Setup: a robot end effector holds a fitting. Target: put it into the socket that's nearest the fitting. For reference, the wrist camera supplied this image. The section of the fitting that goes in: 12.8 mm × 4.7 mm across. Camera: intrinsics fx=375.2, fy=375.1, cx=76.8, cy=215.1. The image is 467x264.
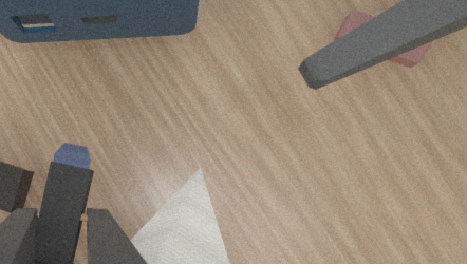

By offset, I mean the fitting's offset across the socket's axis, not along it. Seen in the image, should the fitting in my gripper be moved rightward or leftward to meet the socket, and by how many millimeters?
Rightward, 5.4 mm

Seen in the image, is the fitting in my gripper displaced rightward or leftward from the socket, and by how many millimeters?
Leftward, 5.4 mm

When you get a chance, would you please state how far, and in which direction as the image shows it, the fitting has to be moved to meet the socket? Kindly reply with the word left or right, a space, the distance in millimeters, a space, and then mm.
right 5.4 mm

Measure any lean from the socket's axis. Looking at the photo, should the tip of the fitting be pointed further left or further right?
It should be pointed further left.

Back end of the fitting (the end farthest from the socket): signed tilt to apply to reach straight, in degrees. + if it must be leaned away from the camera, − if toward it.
-2°
